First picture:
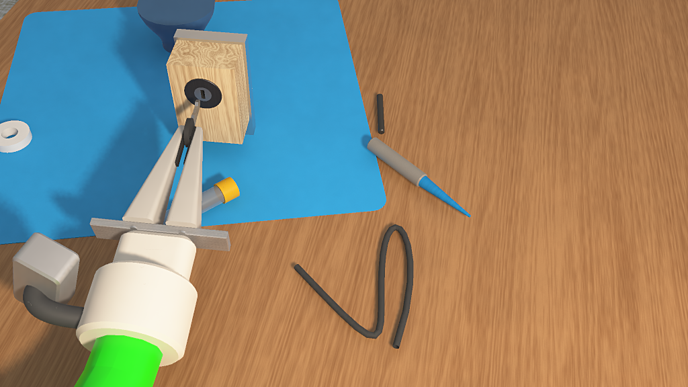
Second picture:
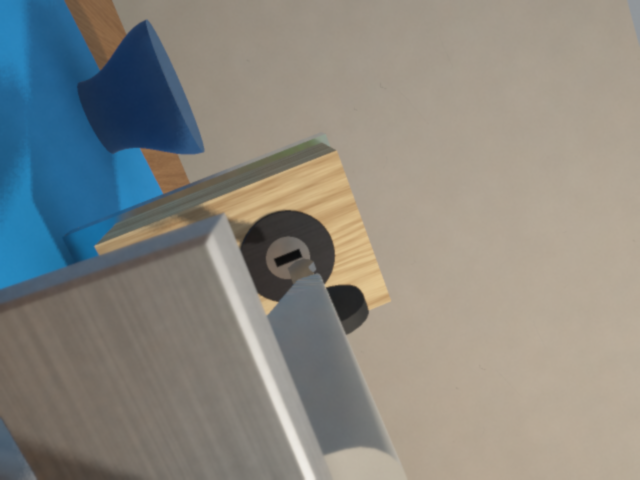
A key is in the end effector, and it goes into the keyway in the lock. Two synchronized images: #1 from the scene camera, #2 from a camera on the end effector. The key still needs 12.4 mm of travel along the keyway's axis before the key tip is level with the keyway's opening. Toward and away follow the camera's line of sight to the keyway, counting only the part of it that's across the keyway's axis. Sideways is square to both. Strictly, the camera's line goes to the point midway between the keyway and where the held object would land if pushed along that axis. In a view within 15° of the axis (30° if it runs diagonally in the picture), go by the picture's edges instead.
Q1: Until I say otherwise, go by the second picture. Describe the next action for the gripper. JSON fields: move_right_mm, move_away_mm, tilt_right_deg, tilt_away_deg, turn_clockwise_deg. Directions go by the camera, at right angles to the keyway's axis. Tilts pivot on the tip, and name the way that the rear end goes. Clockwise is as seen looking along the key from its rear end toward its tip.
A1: {"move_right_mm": -3.2, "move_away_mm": 0.6, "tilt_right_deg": -1, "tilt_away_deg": -3, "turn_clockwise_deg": -1}
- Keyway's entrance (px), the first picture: (202, 94)
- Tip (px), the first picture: (198, 100)
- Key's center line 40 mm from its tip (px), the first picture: (189, 133)
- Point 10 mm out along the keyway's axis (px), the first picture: (200, 102)
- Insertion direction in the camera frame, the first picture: [0.09, -0.73, 0.67]
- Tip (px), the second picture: (300, 263)
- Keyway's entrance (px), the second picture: (288, 257)
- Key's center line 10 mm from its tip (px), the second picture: (305, 274)
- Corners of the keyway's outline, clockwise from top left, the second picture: (273, 258), (299, 248), (302, 257), (277, 267)
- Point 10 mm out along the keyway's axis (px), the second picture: (290, 266)
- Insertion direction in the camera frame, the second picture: [-0.14, -0.24, 0.96]
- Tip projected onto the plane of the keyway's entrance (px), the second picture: (296, 253)
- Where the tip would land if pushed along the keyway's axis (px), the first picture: (201, 91)
